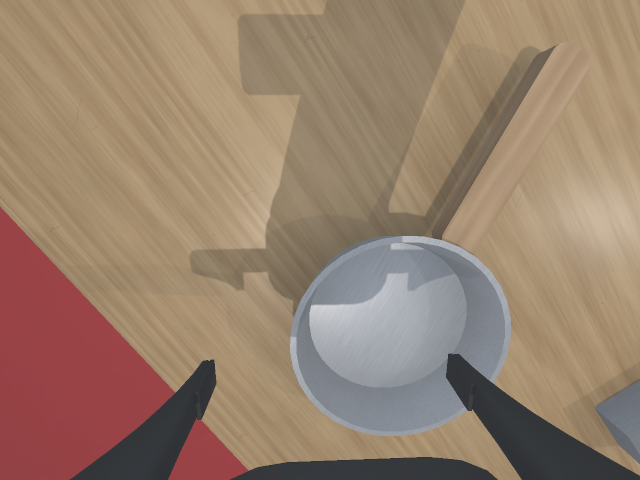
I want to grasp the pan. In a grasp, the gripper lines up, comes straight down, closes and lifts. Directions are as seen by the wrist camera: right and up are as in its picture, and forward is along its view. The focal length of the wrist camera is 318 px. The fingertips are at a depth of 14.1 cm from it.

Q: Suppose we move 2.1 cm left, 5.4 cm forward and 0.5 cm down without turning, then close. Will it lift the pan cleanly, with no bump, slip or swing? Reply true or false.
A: false
